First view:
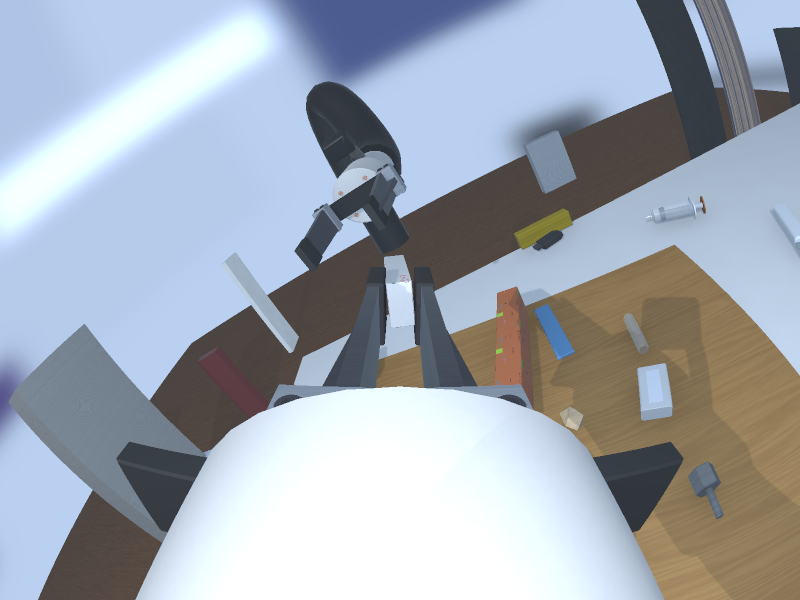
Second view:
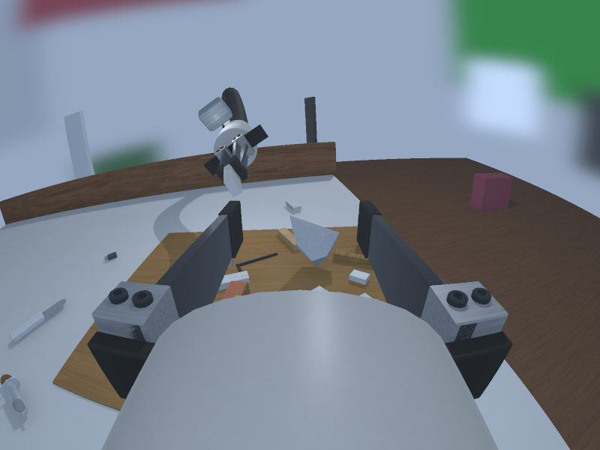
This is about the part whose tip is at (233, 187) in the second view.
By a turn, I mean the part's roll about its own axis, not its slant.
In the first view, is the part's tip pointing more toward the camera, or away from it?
away
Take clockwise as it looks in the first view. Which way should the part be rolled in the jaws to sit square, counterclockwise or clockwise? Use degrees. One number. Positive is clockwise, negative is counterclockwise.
5
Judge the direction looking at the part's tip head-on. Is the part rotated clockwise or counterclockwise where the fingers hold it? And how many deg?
clockwise, 5 degrees
